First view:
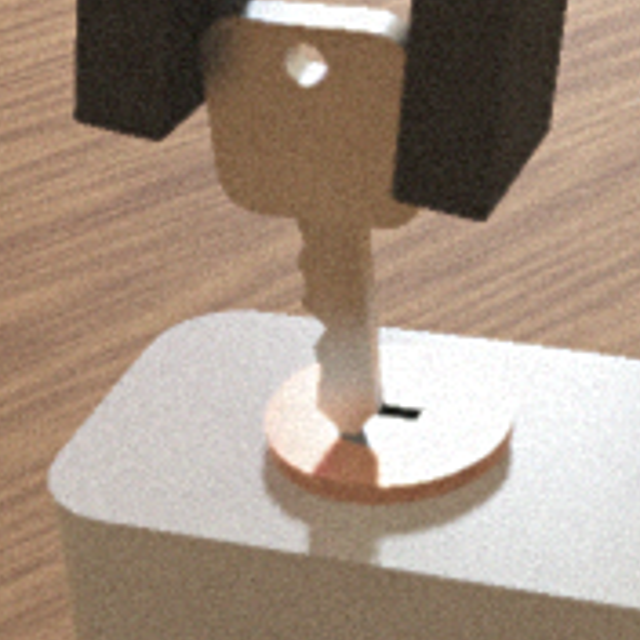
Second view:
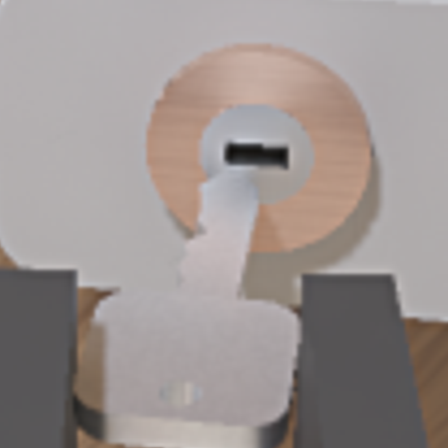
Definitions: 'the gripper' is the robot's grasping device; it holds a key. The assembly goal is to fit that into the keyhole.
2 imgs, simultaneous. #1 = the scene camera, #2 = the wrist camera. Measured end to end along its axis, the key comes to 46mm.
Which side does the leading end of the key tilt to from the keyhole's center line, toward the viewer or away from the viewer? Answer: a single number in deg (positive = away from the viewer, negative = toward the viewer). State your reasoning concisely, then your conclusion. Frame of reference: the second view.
If it were straight, the key would be seen about 30° from end-on
It's seen about 32° from end-on
Its rear end leans 32 - 30 = 2° away from the viewer, so its leading end points toward the viewer
So: -2
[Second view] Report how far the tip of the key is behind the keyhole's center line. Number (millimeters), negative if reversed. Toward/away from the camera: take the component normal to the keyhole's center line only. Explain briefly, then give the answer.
The second view: leading end at [231, 183], keyhole at [256, 155]
The first view: leading end at [351, 426], keyhole at [389, 411]
Let g be the gap along the axis, d the offset away from the second view's camera, and s the offset to the right in the second view
s ≈ -2.0 mm
In the second view it looks 3.7 mm out along the axis: 0.49 g + 0.87 d + 0.01 s = 3.7
In the first view it looks -1.2 mm out along the axis: 0.83 g - 0.47 d - 0.3 s = -1.2
Solving: g = 0.2 mm, d = 4.2 mm
So: 4.2
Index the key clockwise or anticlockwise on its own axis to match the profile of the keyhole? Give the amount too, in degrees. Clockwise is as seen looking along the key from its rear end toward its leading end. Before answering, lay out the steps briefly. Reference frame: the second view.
Across its leading end, its midline runs from [222, 182] to [240, 183]
Matched to the keyhole, that would run from [222, 182] to [240, 183]
So it's rolled about 0°
So: 0°
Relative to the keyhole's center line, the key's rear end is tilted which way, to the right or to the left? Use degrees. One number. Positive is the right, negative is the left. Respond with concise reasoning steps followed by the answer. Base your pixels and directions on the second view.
Leading end at [231, 183]
30 mm back along its center line: [196, 337]
If it were straight, that would be at [195, 328]
The difference has a component of 2.3 px to the right
At about 9.92 px/mm, that's 2.3 / 9.92 = 0.2 mm
Its rear end leans asin(0.2 / 30) = 0° that way
So: 0
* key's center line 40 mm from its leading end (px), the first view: [314, 72]
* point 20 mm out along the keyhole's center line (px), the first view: [375, 240]
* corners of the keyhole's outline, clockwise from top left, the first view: [361, 399], [426, 408], [417, 423], [351, 414]
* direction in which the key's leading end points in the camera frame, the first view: [0.05, 0.88, 0.47]
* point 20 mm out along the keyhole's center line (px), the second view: [235, 246]
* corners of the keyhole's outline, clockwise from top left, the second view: [225, 141], [288, 146], [287, 168], [224, 163]
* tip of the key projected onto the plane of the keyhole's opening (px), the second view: [231, 182]
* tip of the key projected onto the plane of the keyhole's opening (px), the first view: [351, 428]
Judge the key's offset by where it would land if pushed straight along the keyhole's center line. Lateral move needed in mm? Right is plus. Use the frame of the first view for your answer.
3.9 mm
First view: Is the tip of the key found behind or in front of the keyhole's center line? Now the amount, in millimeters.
in front, 2.4 mm
